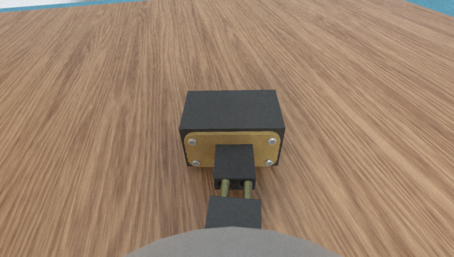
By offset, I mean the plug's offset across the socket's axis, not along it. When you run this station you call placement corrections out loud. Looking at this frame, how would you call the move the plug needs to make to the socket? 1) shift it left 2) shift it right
1
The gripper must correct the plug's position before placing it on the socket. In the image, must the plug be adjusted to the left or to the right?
To the left
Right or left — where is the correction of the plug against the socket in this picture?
Left
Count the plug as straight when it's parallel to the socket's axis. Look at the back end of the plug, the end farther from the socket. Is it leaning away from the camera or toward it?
Away
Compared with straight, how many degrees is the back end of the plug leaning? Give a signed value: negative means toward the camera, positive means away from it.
+3.9°
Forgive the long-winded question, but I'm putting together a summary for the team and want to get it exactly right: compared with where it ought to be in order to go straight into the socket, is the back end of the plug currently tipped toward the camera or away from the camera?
Away
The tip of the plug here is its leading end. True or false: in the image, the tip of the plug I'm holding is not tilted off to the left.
True
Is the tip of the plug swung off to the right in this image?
Yes.
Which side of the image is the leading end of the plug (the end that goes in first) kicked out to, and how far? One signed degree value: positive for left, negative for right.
-5.0°
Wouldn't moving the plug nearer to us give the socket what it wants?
No
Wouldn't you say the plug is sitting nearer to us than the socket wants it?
Yes
